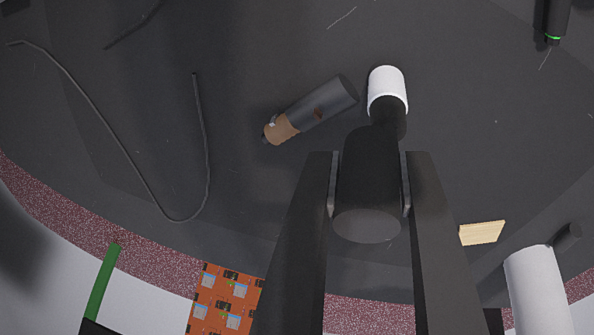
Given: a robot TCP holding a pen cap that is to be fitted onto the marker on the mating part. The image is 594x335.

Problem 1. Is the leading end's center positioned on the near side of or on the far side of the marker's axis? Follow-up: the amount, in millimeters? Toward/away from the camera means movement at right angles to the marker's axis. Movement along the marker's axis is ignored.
Near side, 1 mm

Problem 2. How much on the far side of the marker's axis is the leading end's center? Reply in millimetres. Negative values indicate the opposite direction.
-1

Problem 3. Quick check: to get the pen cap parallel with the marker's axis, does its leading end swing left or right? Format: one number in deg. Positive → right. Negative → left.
-1
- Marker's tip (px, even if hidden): (389, 146)
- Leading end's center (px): (371, 145)
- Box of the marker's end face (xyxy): [382, 141, 395, 151]
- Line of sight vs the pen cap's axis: 43°
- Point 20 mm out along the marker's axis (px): (391, 197)
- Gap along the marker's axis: 0 mm
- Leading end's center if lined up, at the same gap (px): (389, 147)
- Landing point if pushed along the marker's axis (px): (371, 145)
